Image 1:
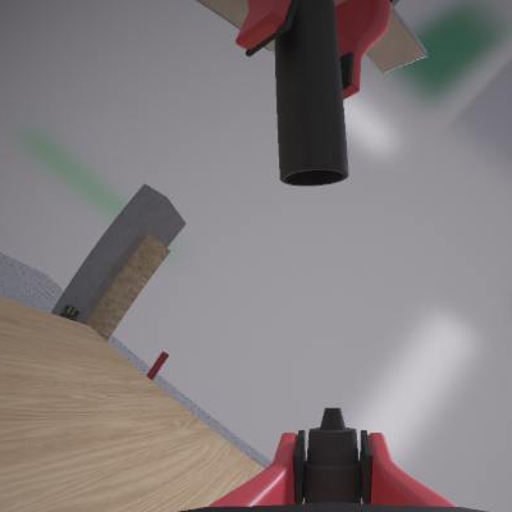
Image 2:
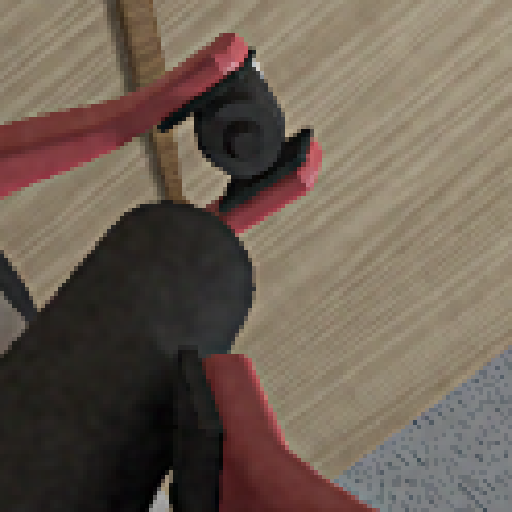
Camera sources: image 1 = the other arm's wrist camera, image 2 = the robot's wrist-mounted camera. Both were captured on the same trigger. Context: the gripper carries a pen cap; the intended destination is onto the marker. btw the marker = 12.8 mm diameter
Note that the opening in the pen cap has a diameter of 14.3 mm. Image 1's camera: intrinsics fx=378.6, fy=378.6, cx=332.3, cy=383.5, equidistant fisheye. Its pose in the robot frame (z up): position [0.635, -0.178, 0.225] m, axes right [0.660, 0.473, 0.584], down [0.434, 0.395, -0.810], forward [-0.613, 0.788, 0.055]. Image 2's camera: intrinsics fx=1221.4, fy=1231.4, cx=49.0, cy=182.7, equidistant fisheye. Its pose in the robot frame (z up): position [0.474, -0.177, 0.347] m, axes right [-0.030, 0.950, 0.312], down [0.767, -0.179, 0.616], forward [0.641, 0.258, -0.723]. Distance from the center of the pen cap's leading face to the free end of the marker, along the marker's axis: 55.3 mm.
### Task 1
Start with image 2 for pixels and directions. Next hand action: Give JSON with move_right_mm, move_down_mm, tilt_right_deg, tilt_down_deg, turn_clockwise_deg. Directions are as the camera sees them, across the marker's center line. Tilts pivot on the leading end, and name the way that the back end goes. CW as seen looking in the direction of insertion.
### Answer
{"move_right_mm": 10.6, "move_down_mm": -2.6, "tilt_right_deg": 16, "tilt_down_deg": -8, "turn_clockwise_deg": 0}
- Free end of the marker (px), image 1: x=332, y=408
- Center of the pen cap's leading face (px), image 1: x=314, y=178
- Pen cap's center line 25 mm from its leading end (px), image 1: x=309, y=91
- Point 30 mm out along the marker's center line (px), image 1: x=332, y=286
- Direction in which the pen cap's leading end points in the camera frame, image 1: [0.06, 0.96, 0.28]
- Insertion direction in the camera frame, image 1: [0.00, 1.00, -0.02]
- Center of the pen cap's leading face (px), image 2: x=175, y=276
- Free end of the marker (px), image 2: x=245, y=146
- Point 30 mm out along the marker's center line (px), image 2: x=261, y=194
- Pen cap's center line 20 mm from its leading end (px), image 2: x=114, y=369
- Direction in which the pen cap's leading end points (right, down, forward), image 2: [0.36, -0.34, 0.87]
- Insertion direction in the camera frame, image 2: [0.09, -0.23, 0.97]
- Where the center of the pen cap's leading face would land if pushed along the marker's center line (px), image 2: x=173, y=162
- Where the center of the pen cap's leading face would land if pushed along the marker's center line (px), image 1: x=312, y=410
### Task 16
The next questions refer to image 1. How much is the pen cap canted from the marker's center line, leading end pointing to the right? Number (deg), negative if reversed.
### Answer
4
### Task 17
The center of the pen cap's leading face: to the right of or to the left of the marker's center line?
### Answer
Left
